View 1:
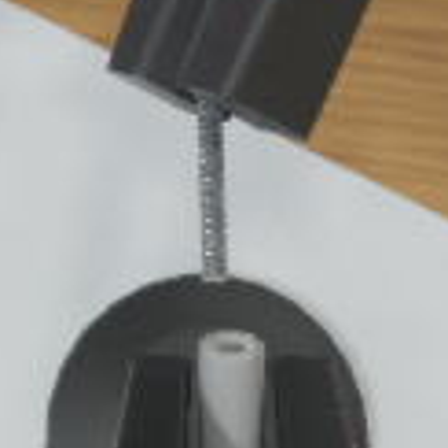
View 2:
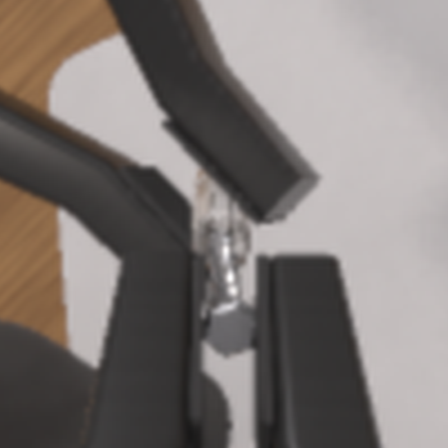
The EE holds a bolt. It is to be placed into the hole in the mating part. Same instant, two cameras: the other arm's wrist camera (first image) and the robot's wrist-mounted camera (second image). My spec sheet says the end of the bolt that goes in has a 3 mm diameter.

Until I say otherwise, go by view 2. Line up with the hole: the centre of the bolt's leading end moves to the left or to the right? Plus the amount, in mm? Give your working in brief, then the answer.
Tip at (221, 243), hole at (221, 241)
Gap along the axis ≈ 8.2 mm
Pushed straight in, it lands at (220, 220)
Its miss has a component of 0.7 px to the left
Scale that way ≈ 8.37 px/mm
Offset = 0.7 / 8.37 = 0.1 mm
Final answer: right, 0.1 mm
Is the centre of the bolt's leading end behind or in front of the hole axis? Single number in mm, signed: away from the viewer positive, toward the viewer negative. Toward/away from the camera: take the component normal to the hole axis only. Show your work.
View 2: tip at (221, 243), hole at (221, 241)
View 1: tip at (215, 277), hole at (232, 342)
Let g be the gap along the axis, d the offset away from view 2's camera, and s the offset to the right in view 2
s ≈ -0.1 mm
In view 2 it looks 0.2 mm out along the axis: 0.33 g + 0.95 d = 0.2
In view 1 it looks 6.7 mm out along the axis: 0.91 g + 0.29 d + 0.3 s = 6.7
Solving: g = 8.2 mm, d = -2.7 mm
Final answer: -2.7
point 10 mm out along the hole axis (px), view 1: (232, 256)
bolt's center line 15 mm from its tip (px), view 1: (210, 141)
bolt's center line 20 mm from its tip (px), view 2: (228, 311)
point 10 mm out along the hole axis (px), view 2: (222, 272)
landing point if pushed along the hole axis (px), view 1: (215, 350)
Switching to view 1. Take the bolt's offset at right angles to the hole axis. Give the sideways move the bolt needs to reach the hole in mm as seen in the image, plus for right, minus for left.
+1.8 mm
